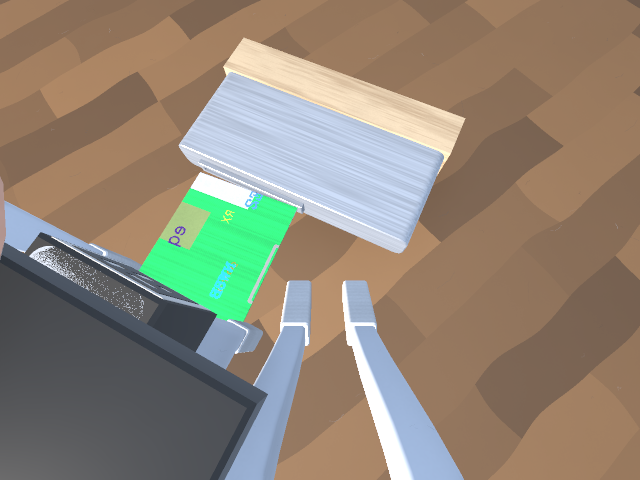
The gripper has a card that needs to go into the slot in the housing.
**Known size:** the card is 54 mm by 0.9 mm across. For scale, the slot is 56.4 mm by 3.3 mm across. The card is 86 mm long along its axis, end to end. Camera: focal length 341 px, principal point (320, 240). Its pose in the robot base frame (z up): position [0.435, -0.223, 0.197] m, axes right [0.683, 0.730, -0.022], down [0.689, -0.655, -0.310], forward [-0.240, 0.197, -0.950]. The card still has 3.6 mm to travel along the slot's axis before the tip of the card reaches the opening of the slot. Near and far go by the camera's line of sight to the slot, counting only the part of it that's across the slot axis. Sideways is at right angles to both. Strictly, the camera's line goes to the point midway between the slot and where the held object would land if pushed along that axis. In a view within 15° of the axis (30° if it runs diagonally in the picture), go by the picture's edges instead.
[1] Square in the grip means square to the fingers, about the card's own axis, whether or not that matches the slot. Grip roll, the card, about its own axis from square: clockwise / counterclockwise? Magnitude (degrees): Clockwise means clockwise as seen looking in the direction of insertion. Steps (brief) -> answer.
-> Across its leading end, its midline runs from (203, 173) to (295, 207)
Square in the fingers, that would run from (203, 173) to (295, 207)
So it's rolled about 0°
Answer: 0°
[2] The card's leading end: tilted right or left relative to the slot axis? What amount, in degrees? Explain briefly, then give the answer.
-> Leading end at (248, 189)
50 mm back along its center line: (198, 279)
If it were straight, that would be at (195, 278)
The difference has a component of 3.7 px right
At about 2.26 px/mm, that's 3.7 / 2.26 = 1.6 mm
Its back end leans asin(1.6 / 50) = 2° that way, so its leading end points left
Answer: Left, 2°
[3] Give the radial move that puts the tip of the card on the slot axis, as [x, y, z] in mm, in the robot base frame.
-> [-2.7, -1.0, -7.6]
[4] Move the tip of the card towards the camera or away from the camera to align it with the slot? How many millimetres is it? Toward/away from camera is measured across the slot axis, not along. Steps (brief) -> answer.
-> Leading end at (248, 189), slot at (250, 188)
Gap along the axis ≈ 3.6 mm
Pushed straight in, it lands at (251, 183)
Its miss has a component of 4.8 px towards the camera
Scale that way ≈ 0.6 px/mm
Offset = 4.8 / 0.6 = 8.0 mm
Answer: Away, 8.0 mm
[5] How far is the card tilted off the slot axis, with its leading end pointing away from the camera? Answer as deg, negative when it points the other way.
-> 5
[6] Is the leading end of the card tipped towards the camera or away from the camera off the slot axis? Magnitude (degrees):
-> Away, 5°
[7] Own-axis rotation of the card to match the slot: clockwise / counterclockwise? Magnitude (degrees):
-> 0°
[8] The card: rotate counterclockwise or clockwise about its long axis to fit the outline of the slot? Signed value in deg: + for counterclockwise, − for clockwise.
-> 0
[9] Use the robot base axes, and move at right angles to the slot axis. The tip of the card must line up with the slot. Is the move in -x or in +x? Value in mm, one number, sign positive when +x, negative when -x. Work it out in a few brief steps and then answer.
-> Move right ≈ 0.5 mm, along [0.85, 0.33, -0.41]
Move away from the camera ≈ 8.1 mm, along [-0.38, -0.15, -0.91]
x: 0.5 × 0.85 + 8.1 × -0.38 = -2.7 mm
Answer: -2.7
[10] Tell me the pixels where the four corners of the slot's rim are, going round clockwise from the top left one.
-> (203, 167), (297, 208), (297, 210), (205, 170)
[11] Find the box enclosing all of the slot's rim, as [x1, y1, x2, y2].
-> [203, 167, 297, 210]
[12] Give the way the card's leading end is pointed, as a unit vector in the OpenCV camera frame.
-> [0.37, -0.86, 0.35]
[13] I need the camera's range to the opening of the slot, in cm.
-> 18.6 cm
